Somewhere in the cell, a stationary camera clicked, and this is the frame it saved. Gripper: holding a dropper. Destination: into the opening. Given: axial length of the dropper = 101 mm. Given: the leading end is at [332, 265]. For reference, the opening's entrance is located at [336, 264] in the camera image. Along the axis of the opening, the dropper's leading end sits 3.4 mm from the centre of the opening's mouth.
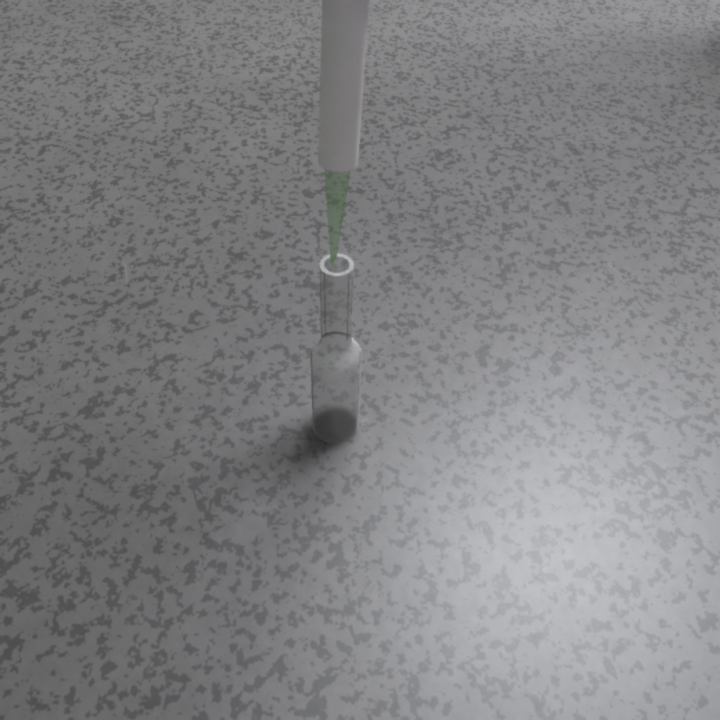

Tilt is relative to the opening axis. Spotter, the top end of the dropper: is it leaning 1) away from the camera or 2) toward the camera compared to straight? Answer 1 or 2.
1
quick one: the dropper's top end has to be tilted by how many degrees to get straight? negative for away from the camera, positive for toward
+6°
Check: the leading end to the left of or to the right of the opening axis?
left
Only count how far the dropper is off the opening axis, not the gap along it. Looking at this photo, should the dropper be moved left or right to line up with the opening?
It should be moved right.
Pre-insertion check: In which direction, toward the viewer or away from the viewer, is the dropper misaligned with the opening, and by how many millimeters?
Toward the viewer, 4.4 mm
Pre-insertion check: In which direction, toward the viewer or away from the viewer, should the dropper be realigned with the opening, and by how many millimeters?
Away from the viewer, 4.4 mm
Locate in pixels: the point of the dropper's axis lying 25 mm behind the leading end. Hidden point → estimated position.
[336, 191]
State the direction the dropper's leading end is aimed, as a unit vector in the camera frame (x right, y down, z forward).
[-0.07, 0.74, 0.67]
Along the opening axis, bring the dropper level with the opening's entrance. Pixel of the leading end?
[332, 273]
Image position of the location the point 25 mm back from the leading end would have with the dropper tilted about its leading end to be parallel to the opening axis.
[333, 196]
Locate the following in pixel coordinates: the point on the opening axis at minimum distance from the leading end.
[336, 255]
